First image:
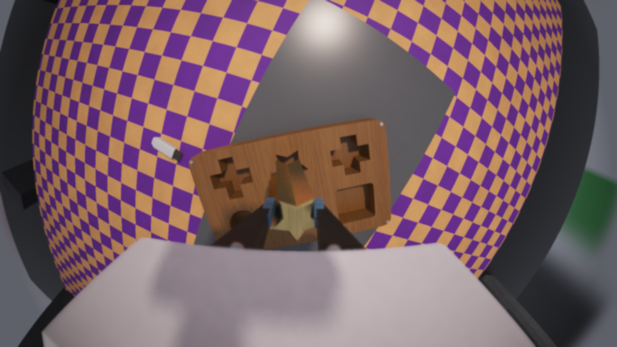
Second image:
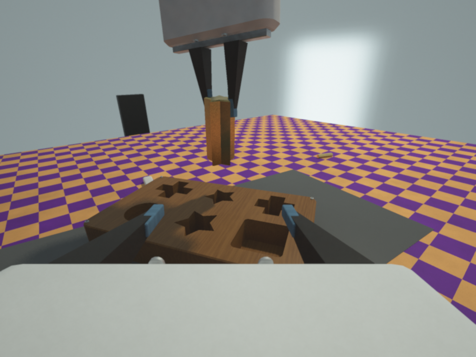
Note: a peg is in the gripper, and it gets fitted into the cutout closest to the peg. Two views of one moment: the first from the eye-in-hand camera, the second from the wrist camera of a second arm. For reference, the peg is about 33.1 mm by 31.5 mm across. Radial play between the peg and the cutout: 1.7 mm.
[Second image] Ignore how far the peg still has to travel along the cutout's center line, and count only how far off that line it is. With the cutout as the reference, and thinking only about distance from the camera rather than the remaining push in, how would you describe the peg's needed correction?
Closer to the camera

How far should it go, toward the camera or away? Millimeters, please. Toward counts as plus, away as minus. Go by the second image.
+6 mm

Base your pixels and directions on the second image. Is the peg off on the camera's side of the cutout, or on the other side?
the other side

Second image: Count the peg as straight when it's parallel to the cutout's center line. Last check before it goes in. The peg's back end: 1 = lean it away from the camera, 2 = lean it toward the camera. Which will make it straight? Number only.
1

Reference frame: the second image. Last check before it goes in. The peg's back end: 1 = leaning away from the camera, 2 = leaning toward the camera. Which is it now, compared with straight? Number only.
2

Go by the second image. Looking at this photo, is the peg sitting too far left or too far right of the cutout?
It's sitting too far right.

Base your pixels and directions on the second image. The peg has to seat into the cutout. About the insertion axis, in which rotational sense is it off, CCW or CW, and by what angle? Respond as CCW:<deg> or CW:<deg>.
CW:10.9

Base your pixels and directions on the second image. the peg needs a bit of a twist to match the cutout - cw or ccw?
ccw

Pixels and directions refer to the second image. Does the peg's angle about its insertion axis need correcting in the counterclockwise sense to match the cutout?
Yes.
